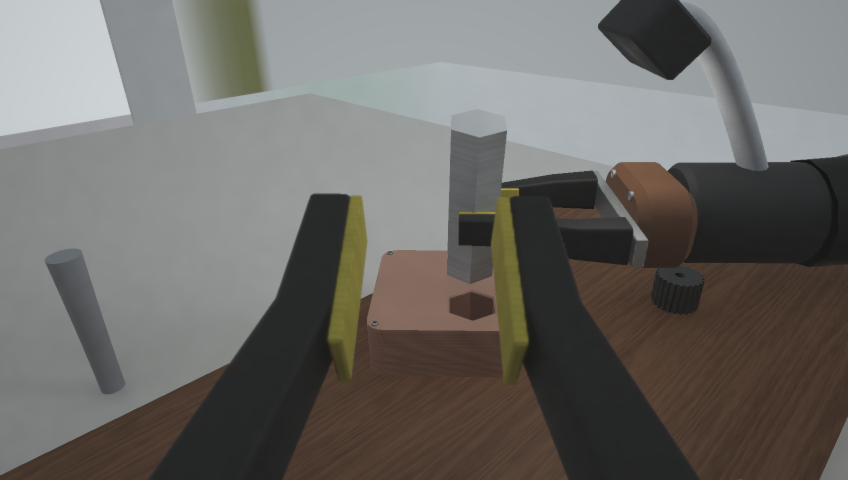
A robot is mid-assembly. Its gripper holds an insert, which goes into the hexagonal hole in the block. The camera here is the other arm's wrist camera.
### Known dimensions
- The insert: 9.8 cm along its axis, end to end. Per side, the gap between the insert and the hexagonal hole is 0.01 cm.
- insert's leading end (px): (469, 266)
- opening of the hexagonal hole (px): (471, 304)
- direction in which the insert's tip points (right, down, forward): [0.01, 0.78, 0.63]
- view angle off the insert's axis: 48 deg
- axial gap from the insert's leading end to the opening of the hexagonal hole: 20.9 mm
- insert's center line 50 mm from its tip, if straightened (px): (470, 192)
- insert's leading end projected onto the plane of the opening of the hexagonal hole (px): (468, 294)

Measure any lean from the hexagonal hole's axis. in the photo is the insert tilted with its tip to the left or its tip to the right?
left

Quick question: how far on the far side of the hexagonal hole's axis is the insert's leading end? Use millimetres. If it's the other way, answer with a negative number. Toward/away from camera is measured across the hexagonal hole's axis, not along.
10.7

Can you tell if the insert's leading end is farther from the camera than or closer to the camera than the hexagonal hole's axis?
farther

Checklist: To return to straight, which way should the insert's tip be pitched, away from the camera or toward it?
The tip should be pitched 12° toward the camera.

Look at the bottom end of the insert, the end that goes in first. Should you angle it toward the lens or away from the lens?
toward
